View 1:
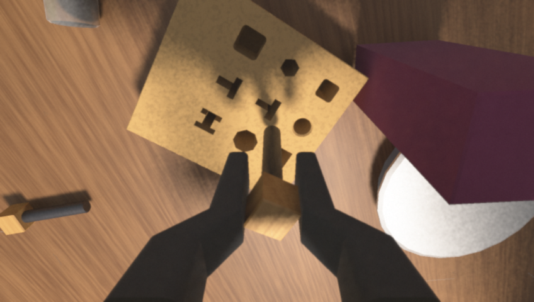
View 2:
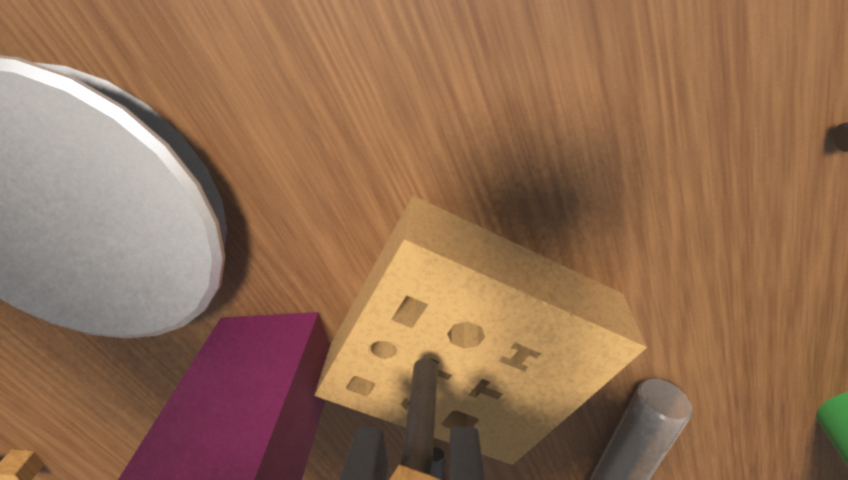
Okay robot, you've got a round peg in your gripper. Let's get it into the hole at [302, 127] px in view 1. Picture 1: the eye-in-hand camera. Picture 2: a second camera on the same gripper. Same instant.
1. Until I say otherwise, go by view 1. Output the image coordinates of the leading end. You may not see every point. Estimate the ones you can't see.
[272, 132]
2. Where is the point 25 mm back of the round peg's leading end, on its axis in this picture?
[272, 166]
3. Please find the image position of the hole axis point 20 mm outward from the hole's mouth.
[307, 145]
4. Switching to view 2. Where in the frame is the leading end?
[425, 366]
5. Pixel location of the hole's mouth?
[383, 351]
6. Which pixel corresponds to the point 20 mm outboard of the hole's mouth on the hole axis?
[372, 406]
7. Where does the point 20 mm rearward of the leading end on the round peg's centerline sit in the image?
[420, 420]
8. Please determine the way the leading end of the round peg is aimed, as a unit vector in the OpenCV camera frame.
[0.06, -0.45, 0.89]
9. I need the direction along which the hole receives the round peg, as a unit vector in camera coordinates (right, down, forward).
[0.06, -0.55, 0.83]
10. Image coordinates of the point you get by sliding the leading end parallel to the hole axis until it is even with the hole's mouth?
[427, 351]
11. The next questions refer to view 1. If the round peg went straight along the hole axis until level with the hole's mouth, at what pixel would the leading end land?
[271, 127]
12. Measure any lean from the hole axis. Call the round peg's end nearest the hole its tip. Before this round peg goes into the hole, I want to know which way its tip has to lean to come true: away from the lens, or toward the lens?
Away from the lens
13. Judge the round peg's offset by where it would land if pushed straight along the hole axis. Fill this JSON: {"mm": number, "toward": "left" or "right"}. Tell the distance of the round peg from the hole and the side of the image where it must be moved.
{"mm": 13.8, "toward": "right"}
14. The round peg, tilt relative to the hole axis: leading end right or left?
right
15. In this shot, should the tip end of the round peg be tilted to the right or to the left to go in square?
It should be tilted to the left.
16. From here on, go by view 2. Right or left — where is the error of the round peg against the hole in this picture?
Right
